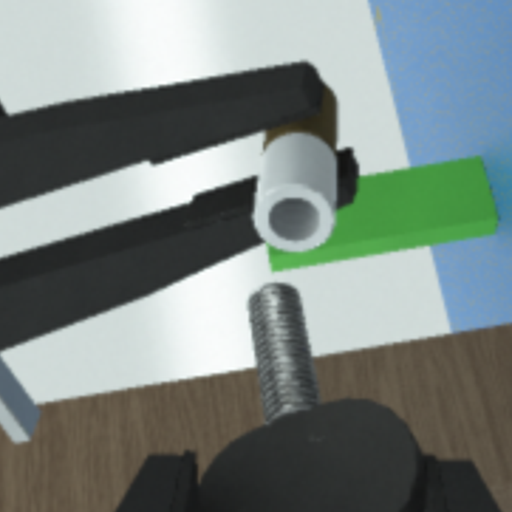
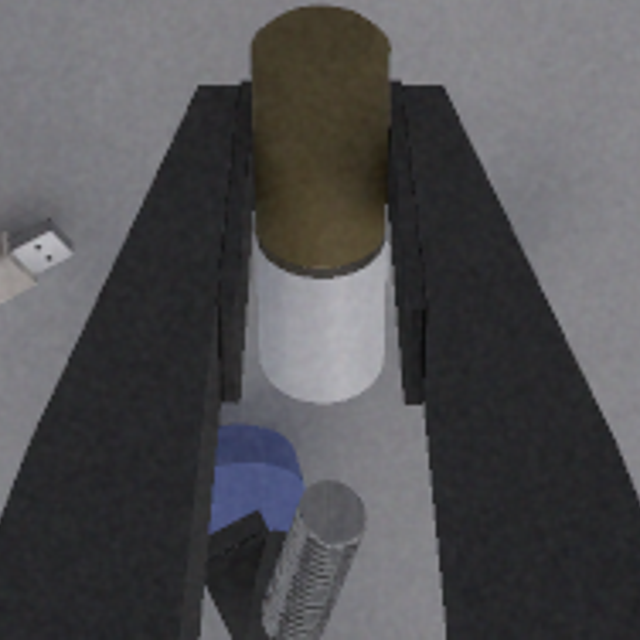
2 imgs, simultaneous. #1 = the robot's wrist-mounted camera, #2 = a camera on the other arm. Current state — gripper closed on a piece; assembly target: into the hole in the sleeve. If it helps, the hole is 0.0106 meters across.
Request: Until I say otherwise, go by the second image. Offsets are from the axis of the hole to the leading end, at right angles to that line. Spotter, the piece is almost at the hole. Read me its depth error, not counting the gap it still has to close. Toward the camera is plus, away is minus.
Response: +2.0 mm
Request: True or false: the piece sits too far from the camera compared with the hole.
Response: False
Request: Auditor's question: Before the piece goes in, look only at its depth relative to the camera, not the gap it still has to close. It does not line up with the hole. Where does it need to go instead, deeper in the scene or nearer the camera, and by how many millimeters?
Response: Deeper in the scene, 2.0 mm
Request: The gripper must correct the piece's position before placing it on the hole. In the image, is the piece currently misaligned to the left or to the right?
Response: To the right
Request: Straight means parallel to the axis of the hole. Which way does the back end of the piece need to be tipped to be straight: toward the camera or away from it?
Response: The back end needs to be tipped toward the camera.
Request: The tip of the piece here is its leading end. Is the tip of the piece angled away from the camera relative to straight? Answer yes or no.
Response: no
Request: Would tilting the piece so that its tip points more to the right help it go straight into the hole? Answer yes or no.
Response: no
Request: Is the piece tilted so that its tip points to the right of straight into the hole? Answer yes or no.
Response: yes
